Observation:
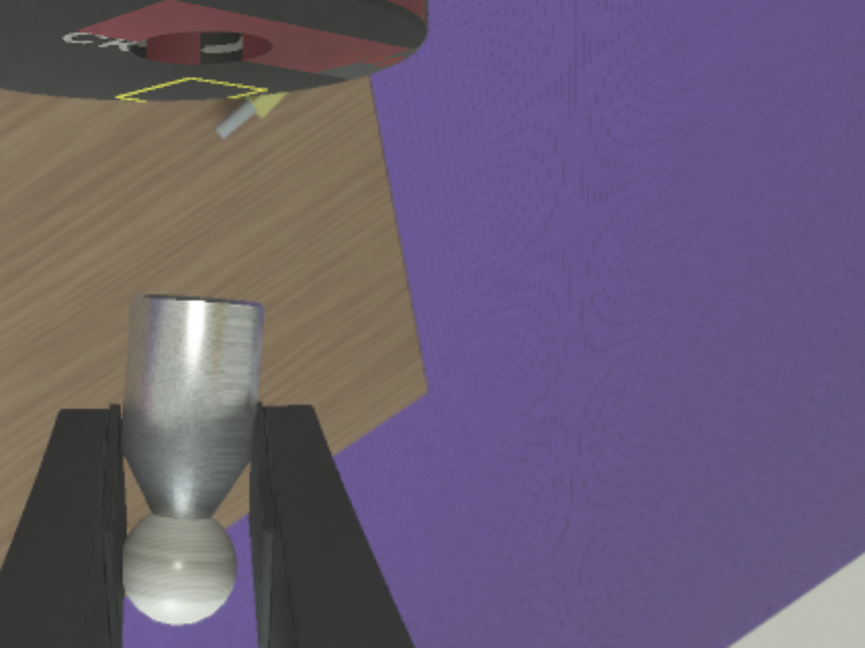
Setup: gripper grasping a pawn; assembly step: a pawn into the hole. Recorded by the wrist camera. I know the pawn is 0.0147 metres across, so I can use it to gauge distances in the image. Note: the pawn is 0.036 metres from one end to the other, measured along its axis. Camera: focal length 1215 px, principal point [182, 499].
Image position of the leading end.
[197, 299]
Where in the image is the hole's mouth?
[201, 48]
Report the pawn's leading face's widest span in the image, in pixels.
126 px
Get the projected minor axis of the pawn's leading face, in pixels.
5 px
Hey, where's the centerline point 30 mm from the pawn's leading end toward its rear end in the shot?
[177, 570]
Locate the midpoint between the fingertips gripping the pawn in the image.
[187, 464]
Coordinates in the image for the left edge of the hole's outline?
[130, 50]
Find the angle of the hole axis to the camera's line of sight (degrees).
78°
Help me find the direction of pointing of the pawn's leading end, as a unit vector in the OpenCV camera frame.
[0.07, -0.99, -0.13]
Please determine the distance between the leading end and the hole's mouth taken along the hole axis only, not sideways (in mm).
25.8 mm
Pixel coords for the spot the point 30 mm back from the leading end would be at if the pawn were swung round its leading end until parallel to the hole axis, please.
[201, 570]
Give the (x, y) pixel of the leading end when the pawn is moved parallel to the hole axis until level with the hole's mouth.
[193, 51]
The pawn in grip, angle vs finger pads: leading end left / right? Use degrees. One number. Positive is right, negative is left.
5
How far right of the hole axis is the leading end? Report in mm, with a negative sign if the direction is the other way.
-0.9
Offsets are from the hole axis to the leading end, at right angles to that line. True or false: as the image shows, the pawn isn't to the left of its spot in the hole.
False
